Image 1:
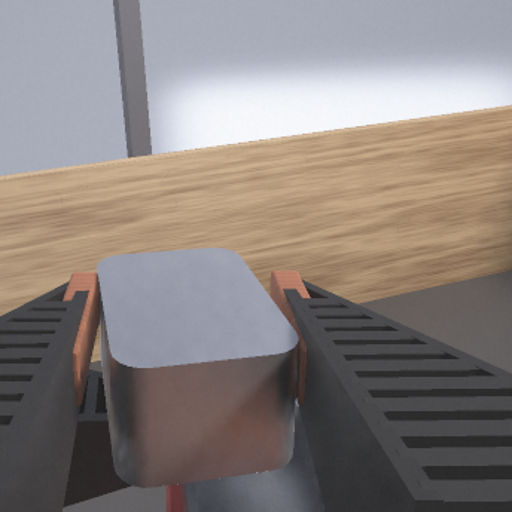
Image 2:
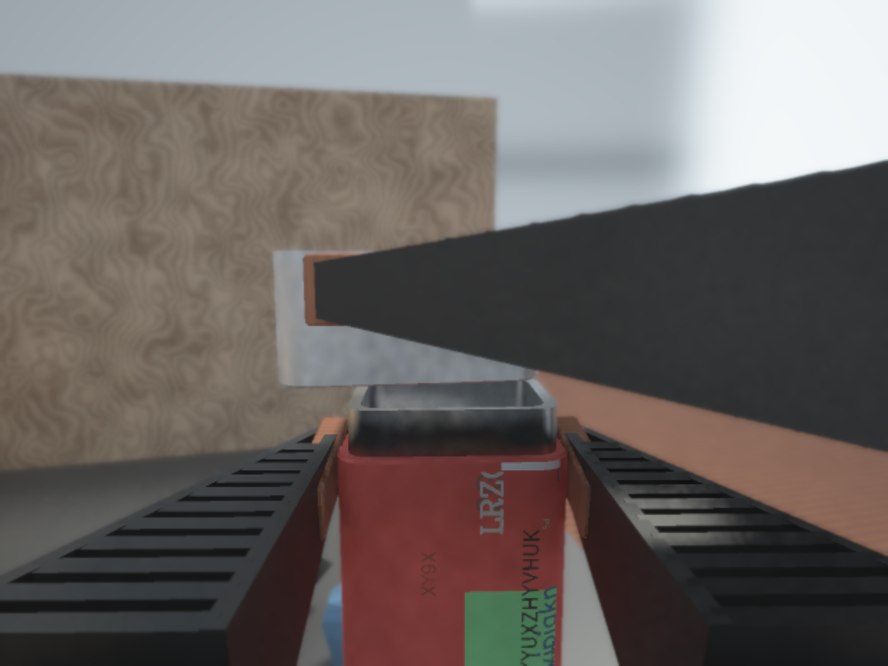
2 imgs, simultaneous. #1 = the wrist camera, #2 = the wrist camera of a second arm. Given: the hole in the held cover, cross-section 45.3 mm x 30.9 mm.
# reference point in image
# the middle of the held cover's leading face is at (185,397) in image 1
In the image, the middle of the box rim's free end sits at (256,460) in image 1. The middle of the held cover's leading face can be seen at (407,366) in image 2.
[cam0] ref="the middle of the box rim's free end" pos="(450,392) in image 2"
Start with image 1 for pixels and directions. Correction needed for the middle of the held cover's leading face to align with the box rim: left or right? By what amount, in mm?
Right, 15 mm

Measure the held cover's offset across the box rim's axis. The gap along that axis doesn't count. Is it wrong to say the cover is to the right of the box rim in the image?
Yes
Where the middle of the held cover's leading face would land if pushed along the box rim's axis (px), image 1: (185,433)
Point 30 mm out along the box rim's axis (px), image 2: (450,259)
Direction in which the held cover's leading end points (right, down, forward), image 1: [0.01, 0.97, 0.24]
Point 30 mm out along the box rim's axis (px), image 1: (260,324)

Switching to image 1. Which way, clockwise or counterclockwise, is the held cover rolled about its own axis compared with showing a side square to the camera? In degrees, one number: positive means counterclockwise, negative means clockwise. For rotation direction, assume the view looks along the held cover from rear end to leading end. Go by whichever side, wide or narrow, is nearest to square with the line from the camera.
11
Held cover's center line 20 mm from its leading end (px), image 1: (185,310)

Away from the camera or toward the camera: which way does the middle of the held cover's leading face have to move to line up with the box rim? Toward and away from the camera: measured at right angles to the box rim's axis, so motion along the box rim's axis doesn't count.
Toward

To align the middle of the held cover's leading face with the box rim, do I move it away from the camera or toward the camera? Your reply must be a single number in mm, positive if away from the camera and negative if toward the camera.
-7
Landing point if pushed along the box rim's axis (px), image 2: (407,408)
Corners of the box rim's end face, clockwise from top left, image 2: (360,378), (534,377), (561,408), (344,410)

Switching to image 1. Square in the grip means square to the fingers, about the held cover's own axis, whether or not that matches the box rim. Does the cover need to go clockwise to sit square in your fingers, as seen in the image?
Yes

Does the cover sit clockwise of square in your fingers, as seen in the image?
No

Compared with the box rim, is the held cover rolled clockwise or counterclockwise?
Counterclockwise

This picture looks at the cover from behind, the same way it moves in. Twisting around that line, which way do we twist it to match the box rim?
Clockwise.
